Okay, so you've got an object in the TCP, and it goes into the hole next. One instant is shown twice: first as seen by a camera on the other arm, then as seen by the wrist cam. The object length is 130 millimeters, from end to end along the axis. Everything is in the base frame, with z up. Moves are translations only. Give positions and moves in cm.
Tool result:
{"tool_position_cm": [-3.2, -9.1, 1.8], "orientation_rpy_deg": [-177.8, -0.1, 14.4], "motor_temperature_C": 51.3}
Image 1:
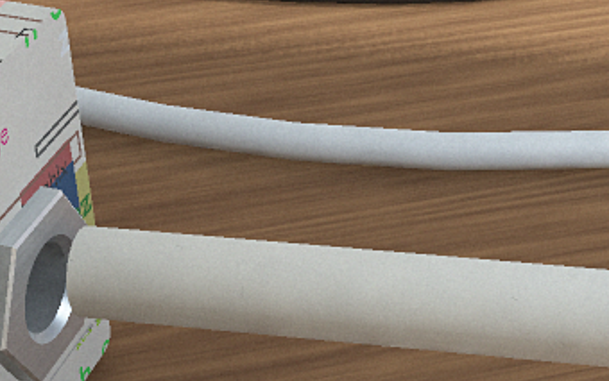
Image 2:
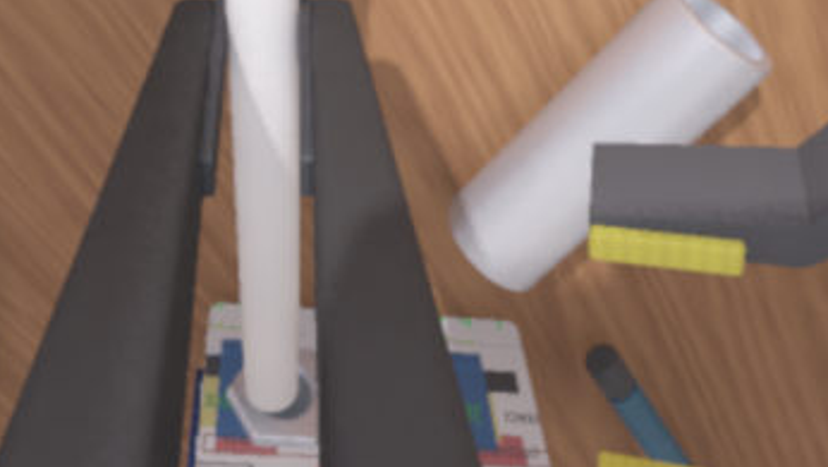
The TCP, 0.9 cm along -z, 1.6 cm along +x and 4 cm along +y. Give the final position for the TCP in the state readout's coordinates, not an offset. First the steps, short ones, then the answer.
Now at [-3.2, -9.1, 1.8]
Move by [1.6, 4.0, -0.9]
x: -3.2 + 1.6 = -1.6
y: -9.1 + 4.0 = -5.1
z: 1.8 - 0.9 = 0.9
Answer: [-1.6, -5.1, 0.9]
